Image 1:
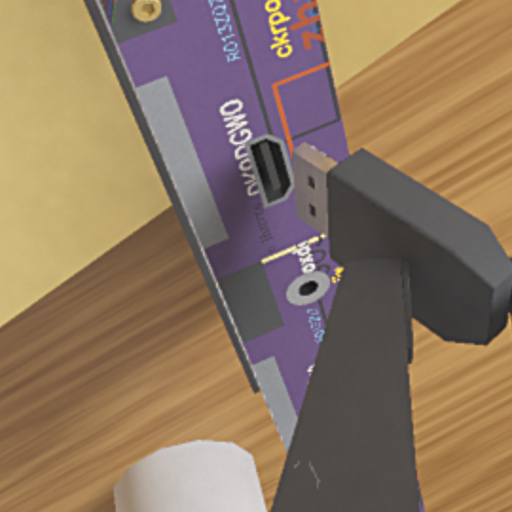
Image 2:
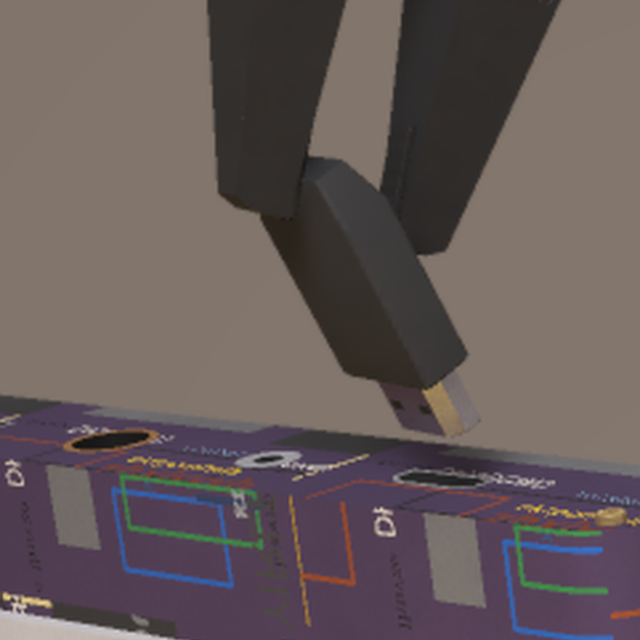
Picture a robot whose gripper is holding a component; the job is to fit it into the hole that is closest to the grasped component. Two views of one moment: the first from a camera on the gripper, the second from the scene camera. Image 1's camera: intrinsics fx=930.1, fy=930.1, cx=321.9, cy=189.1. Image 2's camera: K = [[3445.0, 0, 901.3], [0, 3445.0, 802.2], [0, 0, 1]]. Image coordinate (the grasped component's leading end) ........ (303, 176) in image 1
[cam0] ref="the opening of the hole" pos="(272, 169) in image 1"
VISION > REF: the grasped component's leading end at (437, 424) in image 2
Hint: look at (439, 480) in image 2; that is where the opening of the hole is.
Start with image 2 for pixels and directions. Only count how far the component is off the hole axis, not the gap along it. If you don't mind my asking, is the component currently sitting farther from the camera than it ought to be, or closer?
closer
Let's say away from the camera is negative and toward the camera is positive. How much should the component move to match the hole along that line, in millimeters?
-5.5 mm
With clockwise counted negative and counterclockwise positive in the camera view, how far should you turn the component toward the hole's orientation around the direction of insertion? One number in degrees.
+9°
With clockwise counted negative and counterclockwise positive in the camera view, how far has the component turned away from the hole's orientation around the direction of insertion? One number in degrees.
-9°
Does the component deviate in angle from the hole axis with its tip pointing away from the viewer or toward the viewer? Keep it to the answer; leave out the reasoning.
away
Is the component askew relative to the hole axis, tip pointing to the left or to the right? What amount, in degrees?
19° right
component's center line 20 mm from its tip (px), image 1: (397, 239)
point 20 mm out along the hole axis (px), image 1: (315, 251)
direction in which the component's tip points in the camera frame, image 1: [-0.71, -0.47, 0.53]
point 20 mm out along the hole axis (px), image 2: (420, 329)
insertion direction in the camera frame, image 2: [0.08, 0.94, 0.33]
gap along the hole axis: 8.6 mm
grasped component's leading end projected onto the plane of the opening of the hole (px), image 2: (446, 488)
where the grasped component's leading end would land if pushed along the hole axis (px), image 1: (284, 143)
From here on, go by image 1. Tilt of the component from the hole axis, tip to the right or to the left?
left
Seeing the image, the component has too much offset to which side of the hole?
The right
